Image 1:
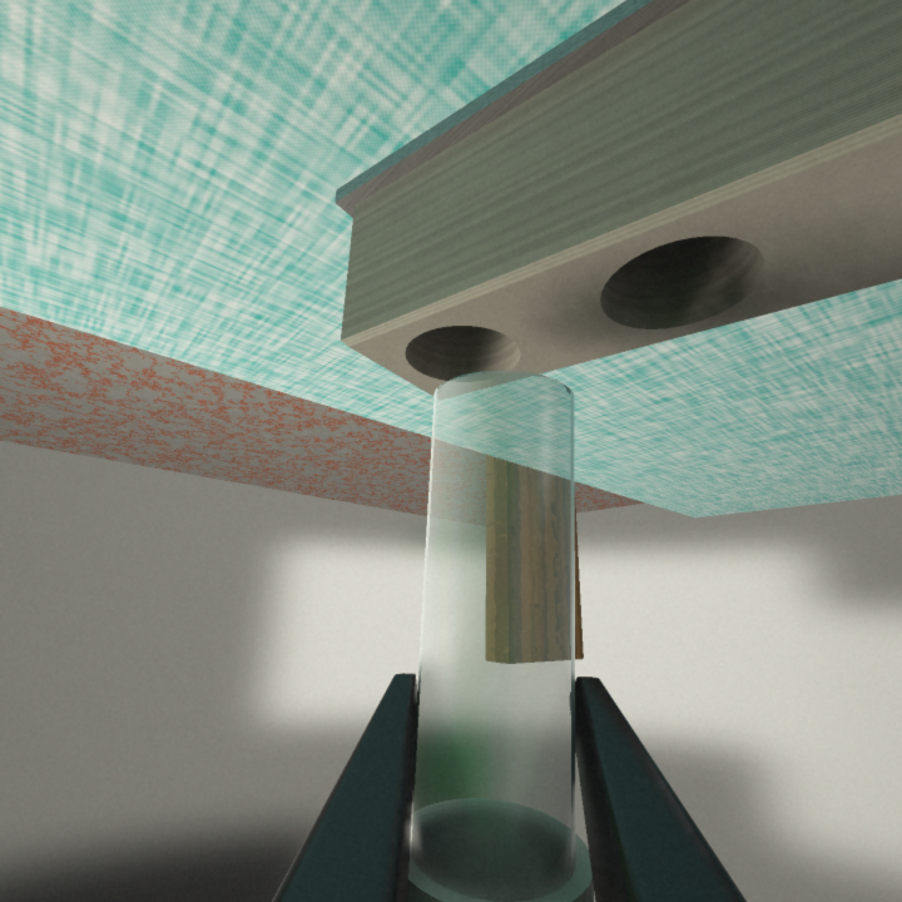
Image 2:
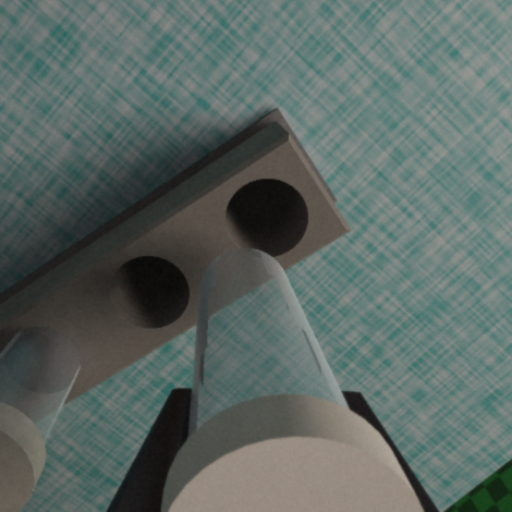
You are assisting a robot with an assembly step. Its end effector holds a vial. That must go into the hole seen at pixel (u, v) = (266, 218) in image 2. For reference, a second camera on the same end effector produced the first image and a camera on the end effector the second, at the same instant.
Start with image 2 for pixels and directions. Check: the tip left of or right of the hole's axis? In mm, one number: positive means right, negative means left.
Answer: -11.0

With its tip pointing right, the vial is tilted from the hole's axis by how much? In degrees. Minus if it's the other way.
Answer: -2

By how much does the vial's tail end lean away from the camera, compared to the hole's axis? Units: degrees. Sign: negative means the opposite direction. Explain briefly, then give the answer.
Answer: If it were straight, the vial would be seen about 27° from end-on
It's seen about 21° from end-on
Its tail end leans 27 - 21 = 6° toward the camera, so its tip points away from the camera
So: -6

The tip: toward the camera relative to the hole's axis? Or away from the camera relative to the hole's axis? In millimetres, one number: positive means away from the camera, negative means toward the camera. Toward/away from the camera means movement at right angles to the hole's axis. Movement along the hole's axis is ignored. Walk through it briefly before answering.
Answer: Image 2: tip at (243, 290), hole at (266, 218)
Image 1: tip at (503, 393), hole at (462, 356)
Let g be the gap along the axis, d the offset away from image 2's camera, and s the offset to the right in image 2
s ≈ -11.0 mm
In image 2 it looks 18.6 mm out along the axis: 0.32 g + 0.94 d + 0.11 s = 18.6
In image 1 it looks 6.9 mm out along the axis: 0.88 g - 0.47 d + 0.09 s = 6.9
Solving: g = 17.1 mm, d = 15.2 mm
So: 15.2
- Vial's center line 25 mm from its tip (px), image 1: (499, 521)
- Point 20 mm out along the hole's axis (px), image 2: (273, 240)
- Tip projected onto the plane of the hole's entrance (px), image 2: (241, 266)
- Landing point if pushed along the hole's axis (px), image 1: (502, 317)

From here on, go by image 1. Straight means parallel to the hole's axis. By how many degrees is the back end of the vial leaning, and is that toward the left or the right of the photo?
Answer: 2°, toward the left.

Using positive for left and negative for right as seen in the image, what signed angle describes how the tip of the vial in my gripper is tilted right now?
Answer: -2°
